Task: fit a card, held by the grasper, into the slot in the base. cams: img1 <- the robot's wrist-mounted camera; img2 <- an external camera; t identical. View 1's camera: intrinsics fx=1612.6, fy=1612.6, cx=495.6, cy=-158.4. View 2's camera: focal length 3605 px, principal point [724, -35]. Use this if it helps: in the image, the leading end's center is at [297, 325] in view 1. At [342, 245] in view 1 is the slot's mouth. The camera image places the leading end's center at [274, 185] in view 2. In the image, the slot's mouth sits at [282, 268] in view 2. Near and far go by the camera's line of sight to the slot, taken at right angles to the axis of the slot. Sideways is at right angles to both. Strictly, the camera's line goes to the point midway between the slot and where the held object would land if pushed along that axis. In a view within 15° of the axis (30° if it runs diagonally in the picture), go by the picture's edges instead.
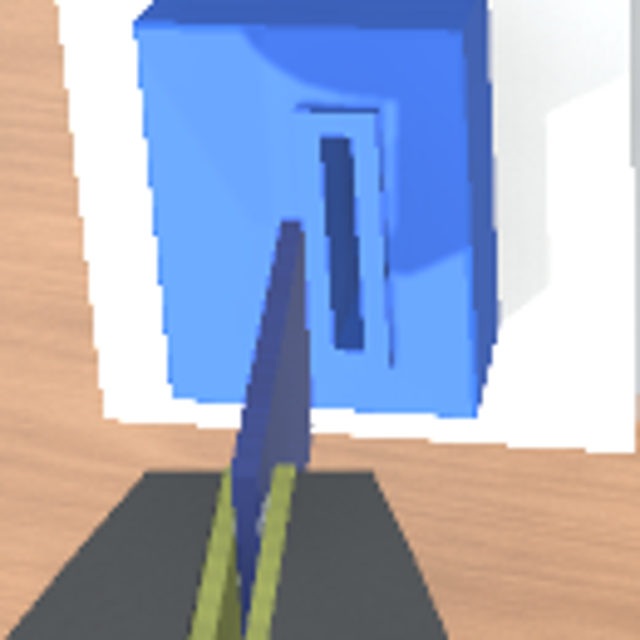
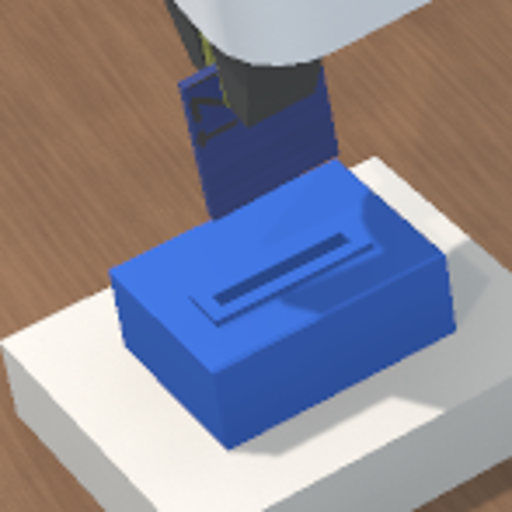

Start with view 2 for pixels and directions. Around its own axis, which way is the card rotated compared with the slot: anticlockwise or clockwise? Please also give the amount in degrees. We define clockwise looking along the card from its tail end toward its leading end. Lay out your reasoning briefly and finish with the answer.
Across its leading end, its midline runs from [211, 219] to [336, 151]
Matched to the slot, that would run from [212, 220] to [335, 150]
So it's rolled about 2° clockwise
=> Clockwise, 2 degrees

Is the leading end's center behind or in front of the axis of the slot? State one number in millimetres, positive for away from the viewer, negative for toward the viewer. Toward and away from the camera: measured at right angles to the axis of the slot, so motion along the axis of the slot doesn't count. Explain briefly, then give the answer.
View 2: leading end at [274, 185], slot at [282, 268]
View 1: leading end at [297, 325], slot at [342, 245]
Let g be the gap along the axis, d the offset away from view 2's camera, and s the offset to the right in view 2
s ≈ 1.1 mm
In view 2 it looks 13.7 mm out along the axis: 0.78 g + 0.63 d = 13.7
In view 1 it looks -0.8 mm across the axis (right is positive): -1.0 d + 0.02 s = -0.8
Solving: g = 16.9 mm, d = 0.8 mm
=> 0.8

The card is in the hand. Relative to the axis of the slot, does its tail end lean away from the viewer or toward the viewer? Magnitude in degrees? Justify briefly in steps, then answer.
Leading end at [274, 185]
10 mm back along its center line: [266, 144]
If it were straight, that would be at [266, 137]
The difference has a component of 6.2 px toward the viewer
At about 3.68 px/mm, that's 6.2 / 3.68 = 1.7 mm
Its tail end leans asin(1.7 / 10) = 10° that way, so its leading end points away from the viewer
=> Toward, 10 degrees

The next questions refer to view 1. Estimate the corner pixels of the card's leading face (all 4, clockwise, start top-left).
[280, 219], [303, 218], [314, 426], [292, 426]

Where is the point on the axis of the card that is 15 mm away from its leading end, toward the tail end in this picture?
[279, 438]

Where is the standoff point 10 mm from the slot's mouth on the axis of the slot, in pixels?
[319, 298]

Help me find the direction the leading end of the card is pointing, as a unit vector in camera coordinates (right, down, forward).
[-0.01, -0.37, 0.93]

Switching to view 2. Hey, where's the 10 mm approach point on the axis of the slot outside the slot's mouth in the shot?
[274, 222]

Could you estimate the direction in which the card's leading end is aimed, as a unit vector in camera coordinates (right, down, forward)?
[0.05, 0.71, 0.70]

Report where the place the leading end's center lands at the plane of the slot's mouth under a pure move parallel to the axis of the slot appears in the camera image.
[288, 264]

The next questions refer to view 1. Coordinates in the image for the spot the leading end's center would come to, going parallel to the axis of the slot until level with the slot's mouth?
[339, 234]
